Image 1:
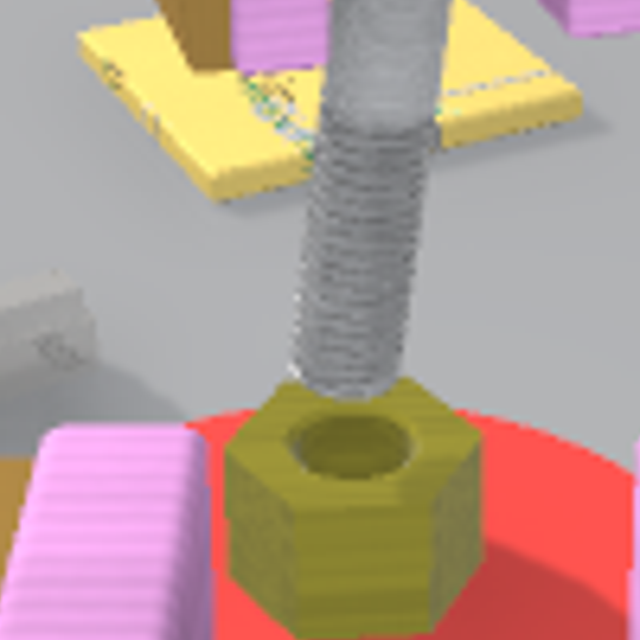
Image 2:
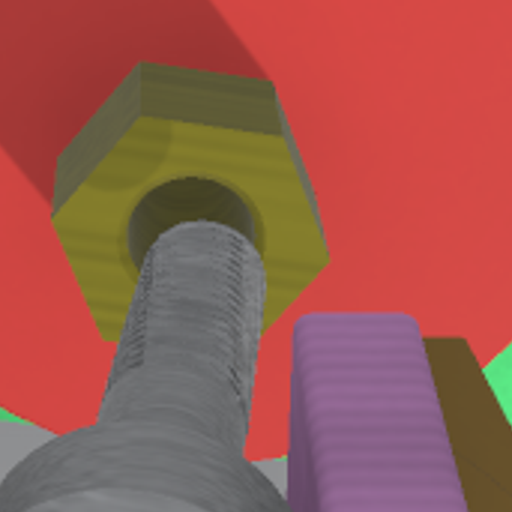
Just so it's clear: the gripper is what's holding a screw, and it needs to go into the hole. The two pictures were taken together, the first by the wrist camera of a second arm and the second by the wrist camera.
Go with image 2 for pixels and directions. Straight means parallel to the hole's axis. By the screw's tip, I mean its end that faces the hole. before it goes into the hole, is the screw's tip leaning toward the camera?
no
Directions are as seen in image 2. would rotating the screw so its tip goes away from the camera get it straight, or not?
no
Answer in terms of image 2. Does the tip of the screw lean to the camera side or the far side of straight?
It leans to the far side, by 3°.
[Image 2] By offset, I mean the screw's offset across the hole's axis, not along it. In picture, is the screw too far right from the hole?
Yes
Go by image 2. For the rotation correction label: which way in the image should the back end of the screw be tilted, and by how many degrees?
Right, 6°
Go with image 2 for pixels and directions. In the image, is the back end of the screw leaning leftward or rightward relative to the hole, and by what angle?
Leftward, 6°
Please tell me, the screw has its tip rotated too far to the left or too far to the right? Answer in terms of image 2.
Too far to the right.
